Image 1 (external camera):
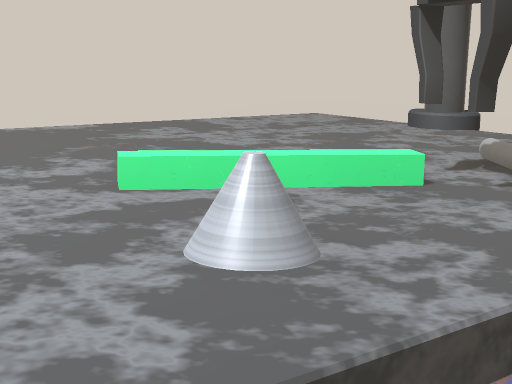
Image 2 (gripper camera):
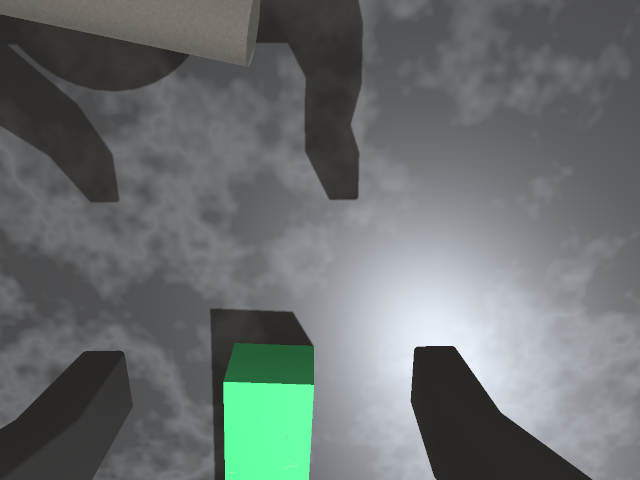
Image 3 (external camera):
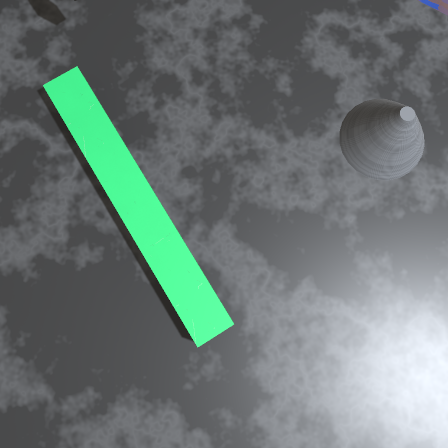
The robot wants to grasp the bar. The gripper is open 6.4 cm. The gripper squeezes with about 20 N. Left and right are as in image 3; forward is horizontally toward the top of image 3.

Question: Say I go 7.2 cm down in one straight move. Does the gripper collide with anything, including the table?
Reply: Yes.
